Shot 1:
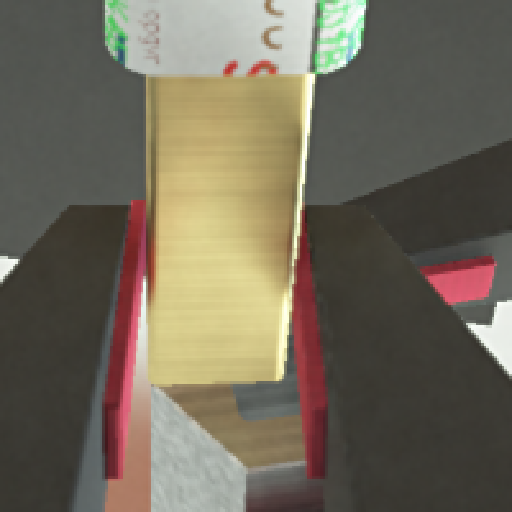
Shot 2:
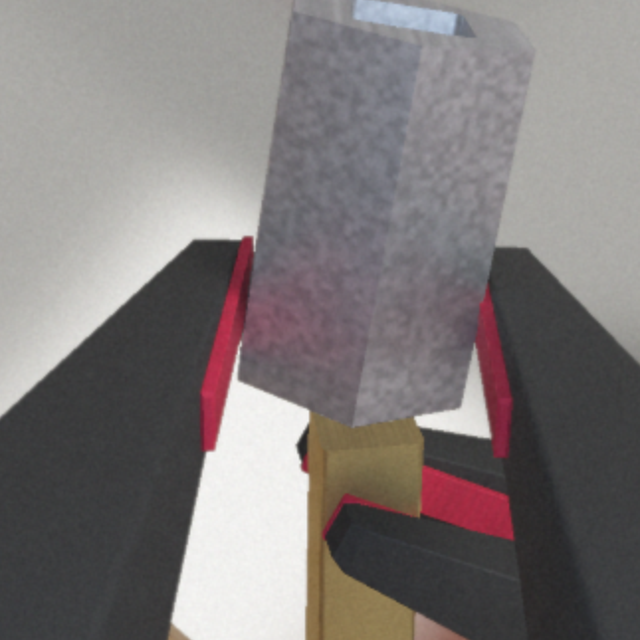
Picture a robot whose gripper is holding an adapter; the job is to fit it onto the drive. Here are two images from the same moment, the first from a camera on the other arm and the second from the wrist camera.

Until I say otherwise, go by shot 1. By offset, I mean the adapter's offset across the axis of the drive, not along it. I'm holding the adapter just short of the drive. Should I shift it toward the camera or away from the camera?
I should shift it toward the camera.
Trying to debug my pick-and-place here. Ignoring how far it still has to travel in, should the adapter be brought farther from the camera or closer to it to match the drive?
Closer
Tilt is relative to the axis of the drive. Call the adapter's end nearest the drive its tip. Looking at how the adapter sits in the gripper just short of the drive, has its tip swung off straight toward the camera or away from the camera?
Its tip has swung 8° away from the camera.
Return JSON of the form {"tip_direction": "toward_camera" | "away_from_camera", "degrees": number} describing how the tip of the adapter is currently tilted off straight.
{"tip_direction": "away_from_camera", "degrees": 8}
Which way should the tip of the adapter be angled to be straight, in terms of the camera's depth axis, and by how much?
Toward the camera, 8°
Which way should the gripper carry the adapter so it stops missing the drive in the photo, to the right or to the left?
It should carry it to the left.
